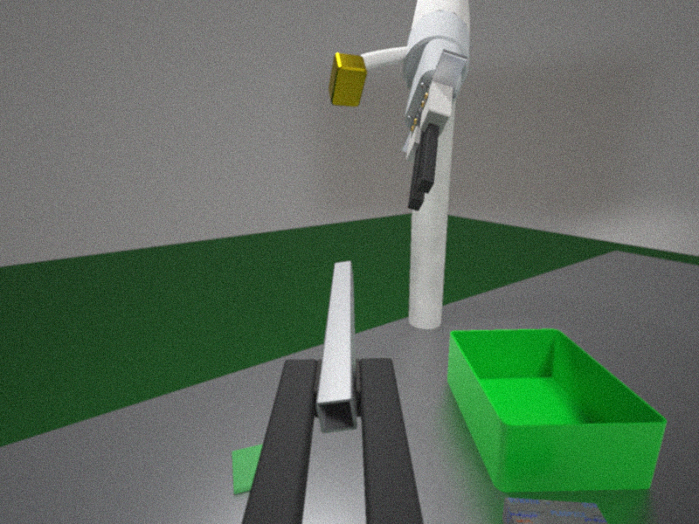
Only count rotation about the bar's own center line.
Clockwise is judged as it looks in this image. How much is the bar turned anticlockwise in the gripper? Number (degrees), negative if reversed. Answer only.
7.9

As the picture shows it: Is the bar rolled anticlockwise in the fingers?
Yes

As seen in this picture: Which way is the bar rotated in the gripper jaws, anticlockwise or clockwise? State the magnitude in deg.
Anticlockwise, 7.9 degrees

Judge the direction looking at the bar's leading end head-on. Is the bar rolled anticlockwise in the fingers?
No
